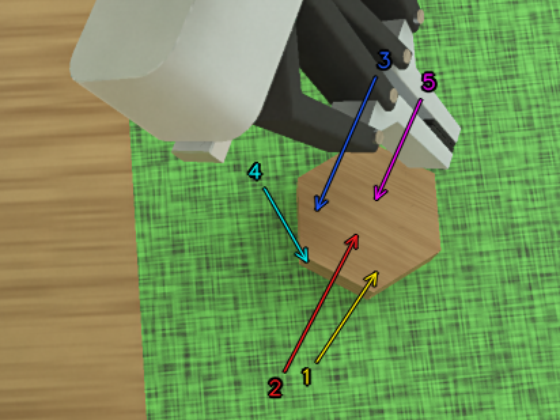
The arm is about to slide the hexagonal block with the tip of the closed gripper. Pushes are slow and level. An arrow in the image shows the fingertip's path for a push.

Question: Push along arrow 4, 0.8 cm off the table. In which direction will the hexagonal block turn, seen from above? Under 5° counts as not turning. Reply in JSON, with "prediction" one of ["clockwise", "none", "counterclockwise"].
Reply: {"prediction": "counterclockwise"}
